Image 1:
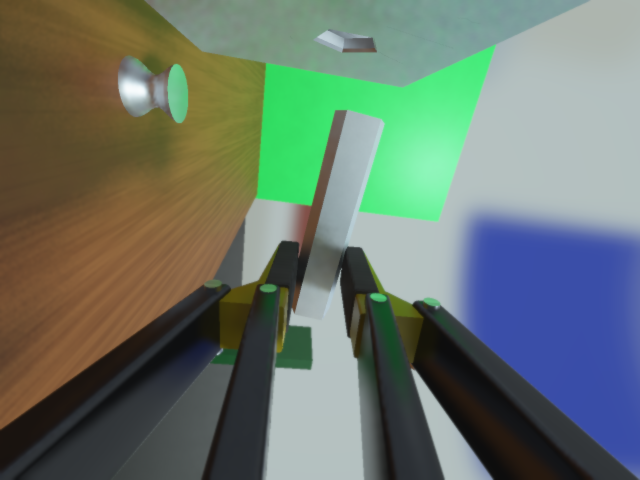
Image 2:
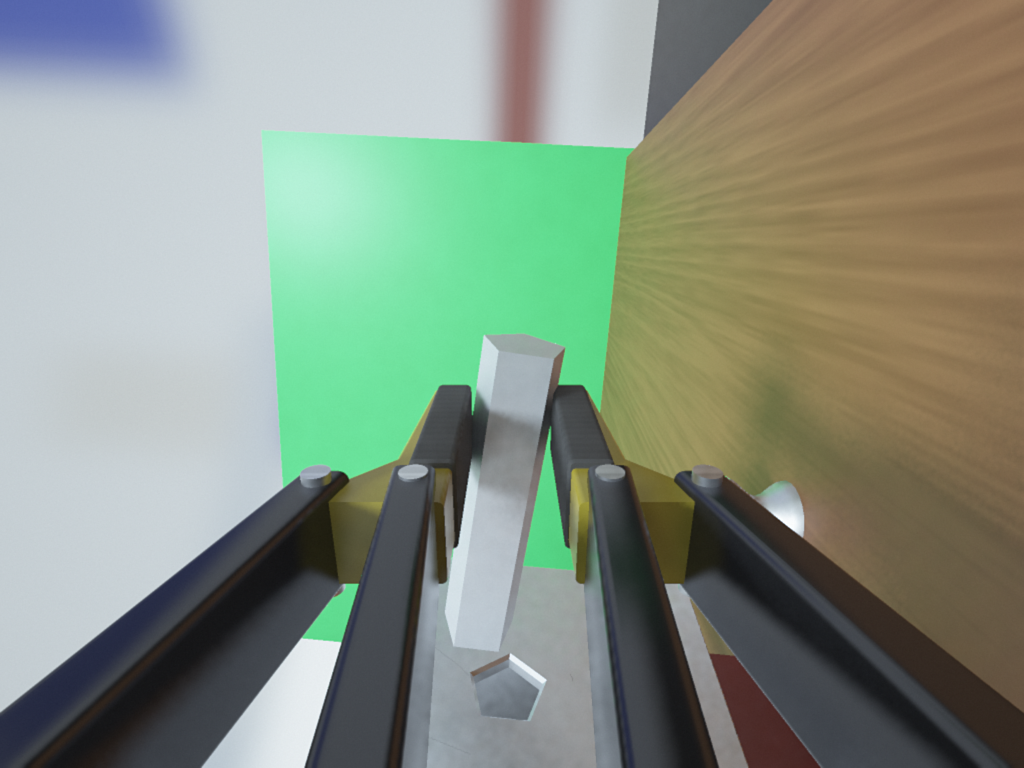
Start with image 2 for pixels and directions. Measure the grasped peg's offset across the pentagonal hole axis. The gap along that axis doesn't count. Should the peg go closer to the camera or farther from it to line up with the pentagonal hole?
Closer

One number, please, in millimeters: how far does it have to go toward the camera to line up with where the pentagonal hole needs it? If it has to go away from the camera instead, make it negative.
+1 mm

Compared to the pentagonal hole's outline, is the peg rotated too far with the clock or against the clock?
against

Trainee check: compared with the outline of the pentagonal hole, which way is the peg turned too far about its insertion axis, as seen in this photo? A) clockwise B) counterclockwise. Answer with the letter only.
B

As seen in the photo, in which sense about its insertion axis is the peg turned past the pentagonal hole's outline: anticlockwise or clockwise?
anticlockwise

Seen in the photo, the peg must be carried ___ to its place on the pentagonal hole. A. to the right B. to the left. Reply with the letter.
A

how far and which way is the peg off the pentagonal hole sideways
9 mm left

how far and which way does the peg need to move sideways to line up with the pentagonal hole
9 mm right

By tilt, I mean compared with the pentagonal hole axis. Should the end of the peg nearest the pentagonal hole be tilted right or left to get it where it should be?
right

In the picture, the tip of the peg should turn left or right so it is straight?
right

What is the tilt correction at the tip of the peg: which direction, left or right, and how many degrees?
Right, 5.8°
